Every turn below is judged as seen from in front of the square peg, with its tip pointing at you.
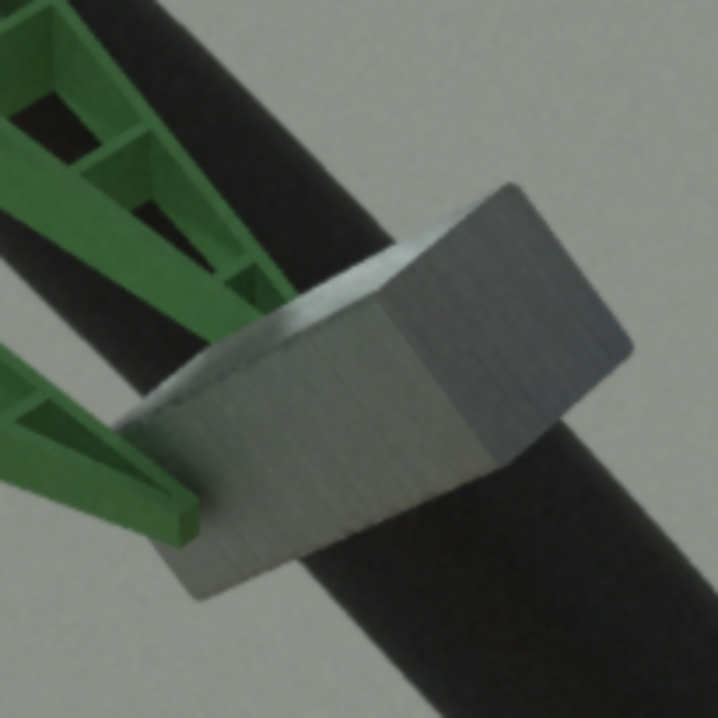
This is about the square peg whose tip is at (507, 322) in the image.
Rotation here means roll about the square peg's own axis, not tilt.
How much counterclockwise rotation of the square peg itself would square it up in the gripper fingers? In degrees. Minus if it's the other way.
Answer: -4

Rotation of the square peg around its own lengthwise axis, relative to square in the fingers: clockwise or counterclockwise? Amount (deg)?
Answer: counterclockwise, 4°
